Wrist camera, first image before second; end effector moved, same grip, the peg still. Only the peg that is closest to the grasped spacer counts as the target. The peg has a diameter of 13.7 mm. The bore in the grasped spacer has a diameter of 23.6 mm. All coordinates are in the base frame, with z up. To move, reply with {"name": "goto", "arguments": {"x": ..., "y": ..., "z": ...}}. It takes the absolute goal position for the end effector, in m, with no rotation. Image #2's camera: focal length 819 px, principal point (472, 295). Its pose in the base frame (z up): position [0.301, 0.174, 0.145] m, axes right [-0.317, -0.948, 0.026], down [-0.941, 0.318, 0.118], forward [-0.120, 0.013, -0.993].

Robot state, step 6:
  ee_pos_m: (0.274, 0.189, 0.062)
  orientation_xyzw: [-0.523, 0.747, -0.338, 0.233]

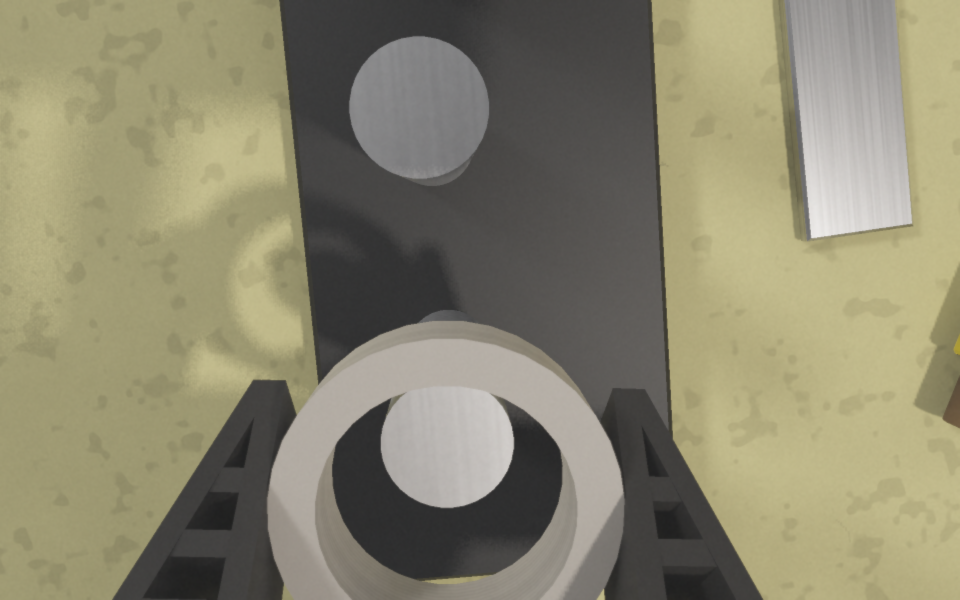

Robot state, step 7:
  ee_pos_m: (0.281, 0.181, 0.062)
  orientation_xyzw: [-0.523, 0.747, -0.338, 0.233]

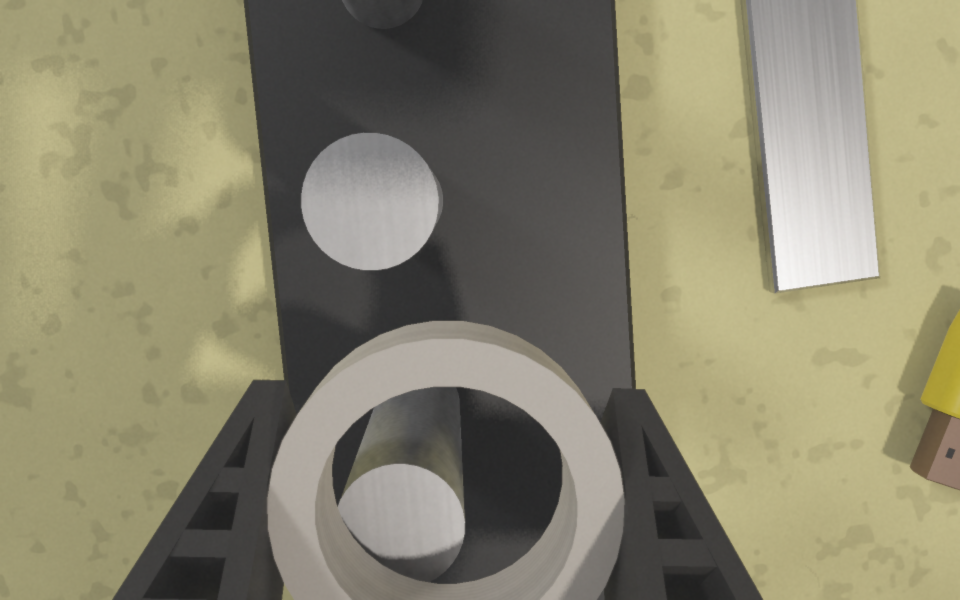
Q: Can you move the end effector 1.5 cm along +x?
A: {"name": "goto", "arguments": {"x": 0.296, "y": 0.181, "z": 0.062}}
